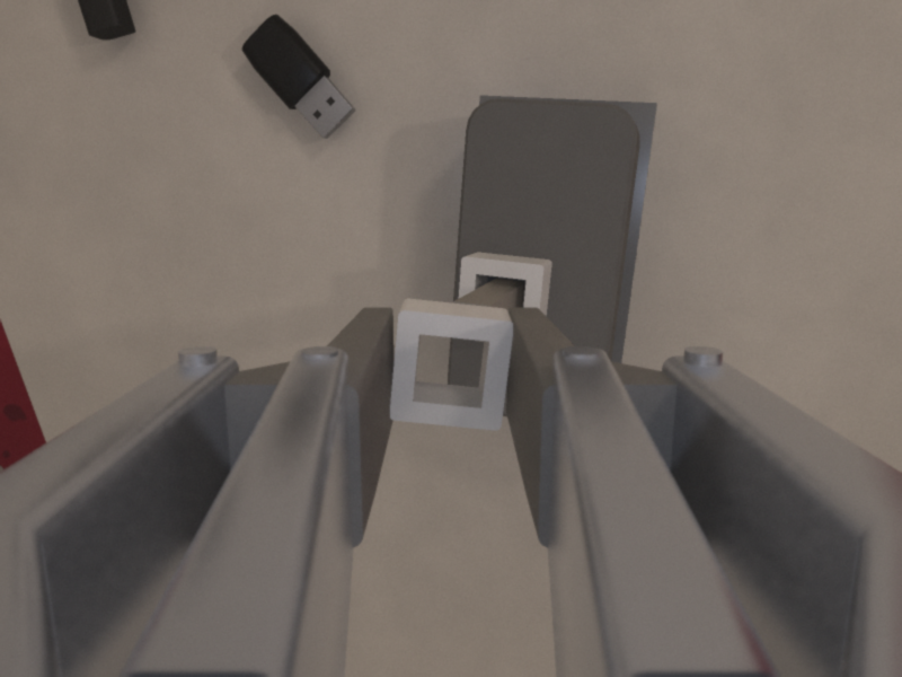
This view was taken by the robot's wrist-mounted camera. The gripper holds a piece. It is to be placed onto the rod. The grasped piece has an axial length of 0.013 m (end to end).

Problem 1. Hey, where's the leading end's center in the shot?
(450, 354)

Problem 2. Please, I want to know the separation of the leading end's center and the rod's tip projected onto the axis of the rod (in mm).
10.6

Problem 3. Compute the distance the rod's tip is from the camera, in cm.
14.5 cm

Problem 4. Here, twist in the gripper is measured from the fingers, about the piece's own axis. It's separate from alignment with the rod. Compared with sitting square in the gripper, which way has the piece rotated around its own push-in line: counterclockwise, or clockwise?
It has rotated clockwise, by 6 degrees.

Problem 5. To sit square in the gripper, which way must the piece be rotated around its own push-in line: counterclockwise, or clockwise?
It must be rotated counterclockwise, by 6 degrees.

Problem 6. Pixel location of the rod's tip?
(470, 321)

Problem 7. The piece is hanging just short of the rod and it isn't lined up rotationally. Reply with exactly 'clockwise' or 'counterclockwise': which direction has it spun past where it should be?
clockwise

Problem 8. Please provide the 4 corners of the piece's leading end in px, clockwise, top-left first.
(403, 297), (508, 308), (496, 408), (394, 398)

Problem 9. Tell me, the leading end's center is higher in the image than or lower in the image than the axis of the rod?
Lower

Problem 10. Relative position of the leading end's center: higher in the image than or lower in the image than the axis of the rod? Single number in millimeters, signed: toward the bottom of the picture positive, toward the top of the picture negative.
4.6

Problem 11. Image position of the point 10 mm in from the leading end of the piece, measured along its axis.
(450, 367)

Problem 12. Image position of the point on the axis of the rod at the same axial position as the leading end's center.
(455, 331)

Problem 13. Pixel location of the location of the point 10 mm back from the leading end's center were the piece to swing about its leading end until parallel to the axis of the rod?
(434, 366)

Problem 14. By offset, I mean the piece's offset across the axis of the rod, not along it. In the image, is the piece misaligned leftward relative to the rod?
Yes

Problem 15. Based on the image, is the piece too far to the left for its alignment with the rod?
Yes

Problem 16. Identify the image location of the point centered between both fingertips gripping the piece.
(450, 361)

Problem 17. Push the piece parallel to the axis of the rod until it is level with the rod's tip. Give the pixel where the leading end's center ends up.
(465, 342)

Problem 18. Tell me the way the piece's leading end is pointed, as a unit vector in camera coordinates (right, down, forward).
[0.00, -0.23, 0.97]

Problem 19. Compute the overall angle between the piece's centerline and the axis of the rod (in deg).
17
